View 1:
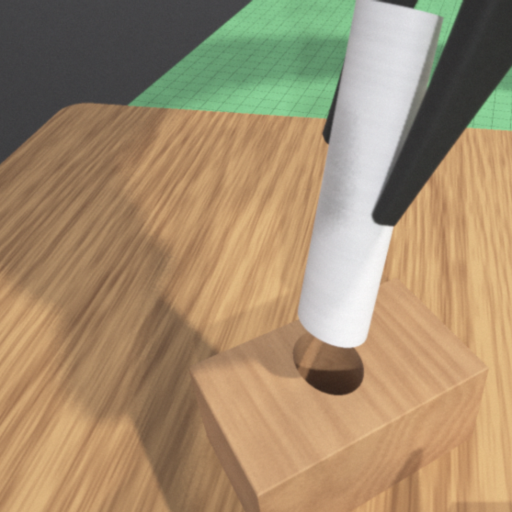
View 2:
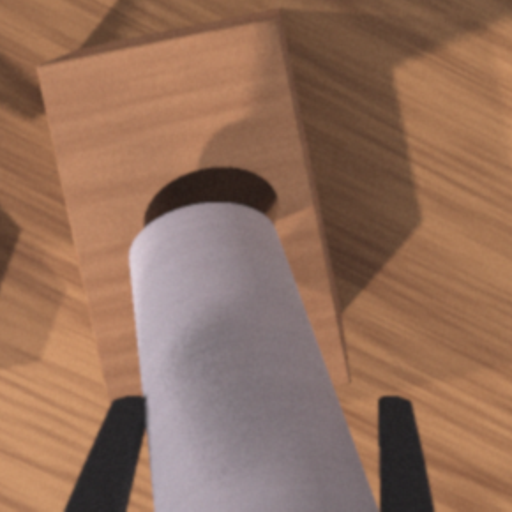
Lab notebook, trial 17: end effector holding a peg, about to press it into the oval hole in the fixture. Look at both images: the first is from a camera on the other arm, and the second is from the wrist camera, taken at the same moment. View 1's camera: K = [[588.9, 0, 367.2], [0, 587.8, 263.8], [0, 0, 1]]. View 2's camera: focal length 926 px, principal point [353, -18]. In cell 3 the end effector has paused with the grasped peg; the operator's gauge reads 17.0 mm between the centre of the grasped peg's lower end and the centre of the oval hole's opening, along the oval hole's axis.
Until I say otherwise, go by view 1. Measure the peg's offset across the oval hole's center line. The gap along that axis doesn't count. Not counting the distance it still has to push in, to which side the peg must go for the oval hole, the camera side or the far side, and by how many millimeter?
To the camera side, 0.7 mm.

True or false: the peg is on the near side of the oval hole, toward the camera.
False

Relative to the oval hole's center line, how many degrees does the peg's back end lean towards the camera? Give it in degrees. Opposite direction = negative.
-17

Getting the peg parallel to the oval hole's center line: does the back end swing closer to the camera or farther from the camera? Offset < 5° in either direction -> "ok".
closer

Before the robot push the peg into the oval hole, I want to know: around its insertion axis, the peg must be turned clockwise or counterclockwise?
Counterclockwise

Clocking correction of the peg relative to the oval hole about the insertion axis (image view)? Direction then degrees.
CCW 11 deg

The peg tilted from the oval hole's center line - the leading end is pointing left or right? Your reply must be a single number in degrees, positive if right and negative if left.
-12

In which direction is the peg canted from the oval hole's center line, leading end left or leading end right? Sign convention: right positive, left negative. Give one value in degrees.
-12

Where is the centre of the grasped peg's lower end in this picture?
[332, 321]

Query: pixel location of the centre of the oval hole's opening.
[328, 361]

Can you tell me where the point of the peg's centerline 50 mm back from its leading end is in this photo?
[367, 156]

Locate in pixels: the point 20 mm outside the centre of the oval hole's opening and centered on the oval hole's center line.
[326, 316]

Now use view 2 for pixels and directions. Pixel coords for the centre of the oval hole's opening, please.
[211, 215]

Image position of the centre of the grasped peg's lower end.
[205, 248]

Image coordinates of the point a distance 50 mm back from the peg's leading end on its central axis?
[252, 452]

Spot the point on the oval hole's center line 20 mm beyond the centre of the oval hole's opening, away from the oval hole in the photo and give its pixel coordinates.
[202, 244]

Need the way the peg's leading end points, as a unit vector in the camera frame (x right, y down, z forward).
[-0.28, -0.31, 0.91]

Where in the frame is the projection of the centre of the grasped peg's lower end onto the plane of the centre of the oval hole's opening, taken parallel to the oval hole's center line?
[212, 223]

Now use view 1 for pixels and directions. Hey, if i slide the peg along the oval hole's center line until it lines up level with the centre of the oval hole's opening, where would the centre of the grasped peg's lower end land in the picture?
[333, 359]
